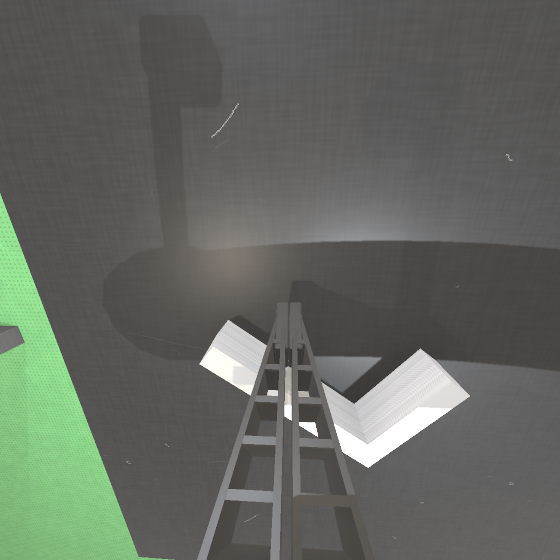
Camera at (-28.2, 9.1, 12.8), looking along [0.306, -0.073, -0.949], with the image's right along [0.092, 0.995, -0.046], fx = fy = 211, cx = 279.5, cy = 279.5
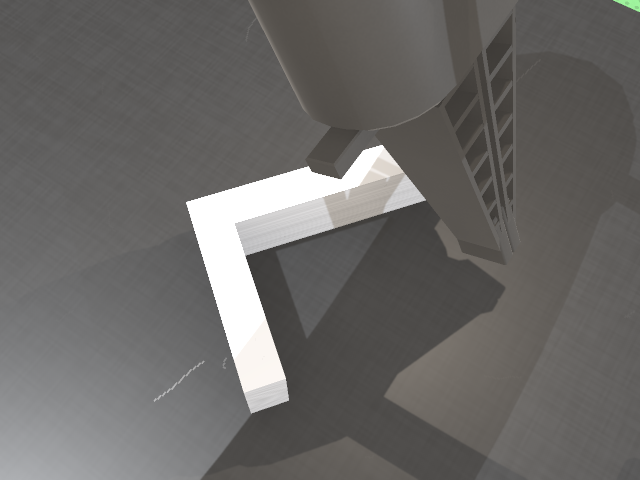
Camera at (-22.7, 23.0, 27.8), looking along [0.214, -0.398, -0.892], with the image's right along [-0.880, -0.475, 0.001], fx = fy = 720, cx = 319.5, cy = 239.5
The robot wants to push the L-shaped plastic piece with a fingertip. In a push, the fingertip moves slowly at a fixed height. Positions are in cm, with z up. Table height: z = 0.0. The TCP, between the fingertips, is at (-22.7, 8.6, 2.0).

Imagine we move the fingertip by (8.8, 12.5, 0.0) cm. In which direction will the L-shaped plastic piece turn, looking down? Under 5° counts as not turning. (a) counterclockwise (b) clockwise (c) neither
b

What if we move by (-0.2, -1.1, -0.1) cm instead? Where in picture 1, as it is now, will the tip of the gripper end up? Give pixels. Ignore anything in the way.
(269, 310)

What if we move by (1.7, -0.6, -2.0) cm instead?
(281, 323)

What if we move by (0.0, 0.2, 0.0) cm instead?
(292, 313)

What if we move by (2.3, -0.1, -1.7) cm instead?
(290, 332)

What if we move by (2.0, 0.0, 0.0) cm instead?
(291, 343)

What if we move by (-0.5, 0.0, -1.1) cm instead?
(288, 297)
